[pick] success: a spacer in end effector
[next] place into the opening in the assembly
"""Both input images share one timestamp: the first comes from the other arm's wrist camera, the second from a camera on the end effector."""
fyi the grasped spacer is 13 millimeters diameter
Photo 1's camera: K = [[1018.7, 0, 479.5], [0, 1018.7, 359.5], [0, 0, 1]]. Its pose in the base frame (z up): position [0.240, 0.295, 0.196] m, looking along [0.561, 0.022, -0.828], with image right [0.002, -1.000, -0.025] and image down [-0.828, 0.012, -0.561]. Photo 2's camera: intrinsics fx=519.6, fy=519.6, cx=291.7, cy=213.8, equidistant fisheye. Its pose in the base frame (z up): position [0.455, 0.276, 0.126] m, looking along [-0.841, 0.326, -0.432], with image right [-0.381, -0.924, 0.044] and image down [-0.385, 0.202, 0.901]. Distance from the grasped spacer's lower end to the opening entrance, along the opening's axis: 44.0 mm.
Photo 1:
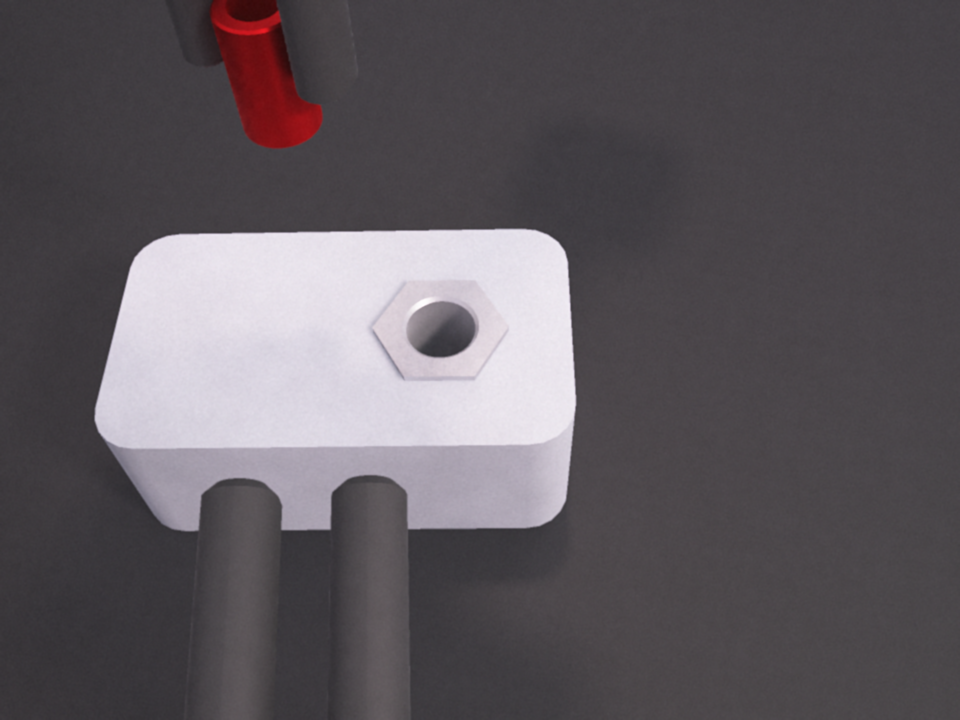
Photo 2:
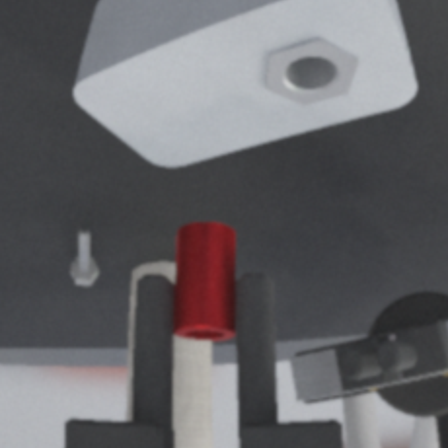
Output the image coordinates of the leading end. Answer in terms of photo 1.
(282, 120)
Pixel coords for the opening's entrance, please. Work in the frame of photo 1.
(440, 326)
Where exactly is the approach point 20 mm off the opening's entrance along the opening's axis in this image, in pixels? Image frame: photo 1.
(434, 260)
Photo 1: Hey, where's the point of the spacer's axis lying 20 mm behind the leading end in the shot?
(257, 17)
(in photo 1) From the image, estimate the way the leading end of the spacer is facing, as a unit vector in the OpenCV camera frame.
[0.03, 0.56, 0.83]
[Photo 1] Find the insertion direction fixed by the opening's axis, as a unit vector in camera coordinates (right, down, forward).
[0.02, 0.56, 0.83]
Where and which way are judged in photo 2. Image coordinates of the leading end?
(206, 234)
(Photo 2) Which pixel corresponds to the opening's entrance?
(311, 75)
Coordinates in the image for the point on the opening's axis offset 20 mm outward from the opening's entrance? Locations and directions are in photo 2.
(316, 138)
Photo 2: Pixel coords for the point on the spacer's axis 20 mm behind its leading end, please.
(204, 323)
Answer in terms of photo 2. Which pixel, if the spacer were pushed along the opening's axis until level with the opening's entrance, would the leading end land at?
(213, 78)
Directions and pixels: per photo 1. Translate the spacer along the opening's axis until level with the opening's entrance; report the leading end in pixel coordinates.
(323, 287)
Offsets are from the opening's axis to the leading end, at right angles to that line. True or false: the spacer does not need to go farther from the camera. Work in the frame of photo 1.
True
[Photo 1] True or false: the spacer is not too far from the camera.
False
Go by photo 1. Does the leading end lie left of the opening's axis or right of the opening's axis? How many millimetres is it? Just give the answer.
left, 21.1 mm
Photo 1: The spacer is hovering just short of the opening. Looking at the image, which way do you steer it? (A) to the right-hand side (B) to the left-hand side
A
